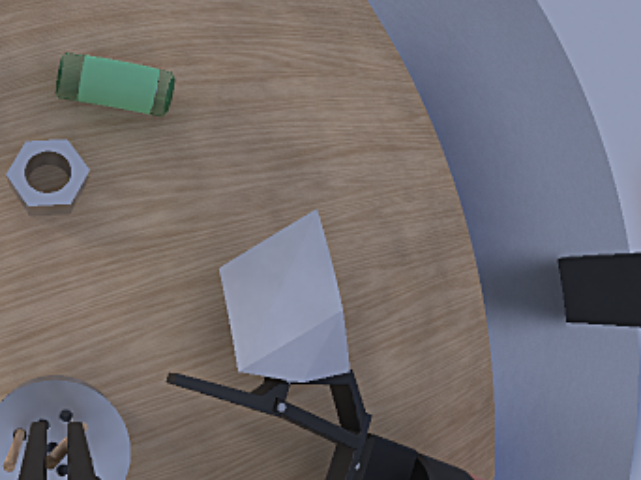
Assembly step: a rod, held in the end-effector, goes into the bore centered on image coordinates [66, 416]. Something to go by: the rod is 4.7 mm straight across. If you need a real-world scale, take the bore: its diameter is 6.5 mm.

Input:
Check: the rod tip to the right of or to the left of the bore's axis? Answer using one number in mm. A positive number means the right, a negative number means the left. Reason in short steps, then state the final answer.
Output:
Tip at [83, 427], bore at [66, 416]
Gap along the axis ≈ 10.9 mm
Pushed straight in, it lands at [81, 422]
Its miss has a component of 15.7 px to the right
Scale that way ≈ 1.97 px/mm
Offset = 15.7 / 1.97 = 8.0 mm
Answer: 8.0
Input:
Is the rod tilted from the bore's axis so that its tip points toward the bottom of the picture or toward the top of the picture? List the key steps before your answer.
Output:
Tip at [83, 427]
50 mm back along its center line: [62, 449]
If it were straight, that would be at [91, 455]
The difference has a component of 5.0 px toward the top of the picture
At about 2.59 px/mm, that's 5.0 / 2.59 = 1.9 mm
Its back end leans asin(1.9 / 50) = 2° that way, so its tip points toward the bottom of the picture
Answer: down
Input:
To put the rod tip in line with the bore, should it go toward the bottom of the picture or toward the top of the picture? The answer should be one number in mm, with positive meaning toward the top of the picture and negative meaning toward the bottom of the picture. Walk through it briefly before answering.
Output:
Tip at [83, 427], bore at [66, 416]
Gap along the axis ≈ 10.9 mm
Pushed straight in, it lands at [81, 422]
Its miss has a component of 6.7 px toward the bottom of the picture
Scale that way ≈ 1.94 px/mm
Offset = 6.7 / 1.94 = 3.5 mm
Answer: 3.5
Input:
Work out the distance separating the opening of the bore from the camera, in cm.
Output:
22.0 cm
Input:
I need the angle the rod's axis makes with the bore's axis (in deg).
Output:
13 degrees
